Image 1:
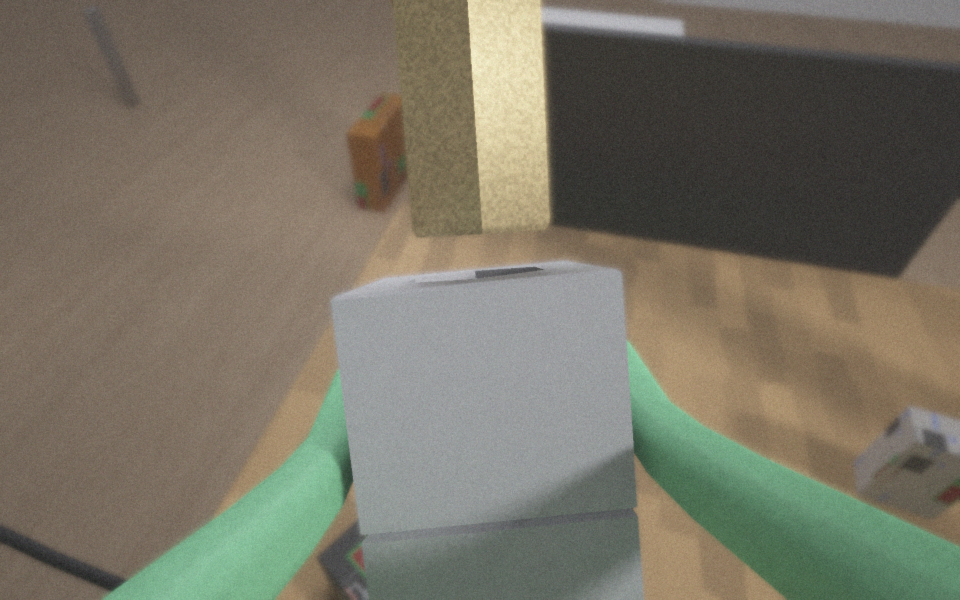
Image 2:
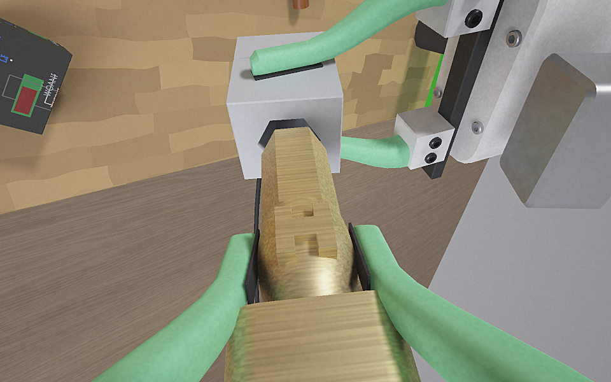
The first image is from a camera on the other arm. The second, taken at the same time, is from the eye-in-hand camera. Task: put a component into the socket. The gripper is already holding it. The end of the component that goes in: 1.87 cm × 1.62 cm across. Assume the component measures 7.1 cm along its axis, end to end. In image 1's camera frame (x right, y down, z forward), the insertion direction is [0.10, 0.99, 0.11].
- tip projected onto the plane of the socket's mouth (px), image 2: [292, 138]
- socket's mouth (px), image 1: [475, 274]
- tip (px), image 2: [293, 150]
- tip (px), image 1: [481, 233]
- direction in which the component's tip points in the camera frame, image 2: [-0.10, -0.71, 0.69]
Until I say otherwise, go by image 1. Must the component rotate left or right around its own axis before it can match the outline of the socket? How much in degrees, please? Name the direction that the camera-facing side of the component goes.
0°
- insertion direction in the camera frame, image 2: [-0.06, -0.74, 0.67]
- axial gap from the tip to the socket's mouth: 5 mm
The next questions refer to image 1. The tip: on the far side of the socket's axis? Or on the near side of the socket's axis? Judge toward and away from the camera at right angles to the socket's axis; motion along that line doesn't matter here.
near side
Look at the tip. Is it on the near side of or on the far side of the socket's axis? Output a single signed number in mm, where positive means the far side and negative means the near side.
-1
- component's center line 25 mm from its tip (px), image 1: [467, 21]
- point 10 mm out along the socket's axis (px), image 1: [467, 195]
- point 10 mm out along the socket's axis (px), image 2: [290, 165]
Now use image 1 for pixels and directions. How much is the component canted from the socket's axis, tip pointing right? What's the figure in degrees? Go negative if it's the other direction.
-2
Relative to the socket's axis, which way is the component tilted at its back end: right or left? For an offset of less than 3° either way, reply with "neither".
neither
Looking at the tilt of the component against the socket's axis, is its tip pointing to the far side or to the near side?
far side
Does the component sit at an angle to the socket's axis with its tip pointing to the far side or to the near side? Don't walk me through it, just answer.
far side
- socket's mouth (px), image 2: [289, 142]
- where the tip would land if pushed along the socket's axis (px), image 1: [484, 273]
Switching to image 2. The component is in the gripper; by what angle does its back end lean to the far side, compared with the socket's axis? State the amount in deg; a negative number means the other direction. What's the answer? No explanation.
-2
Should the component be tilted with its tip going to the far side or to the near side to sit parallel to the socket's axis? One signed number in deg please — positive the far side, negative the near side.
-2
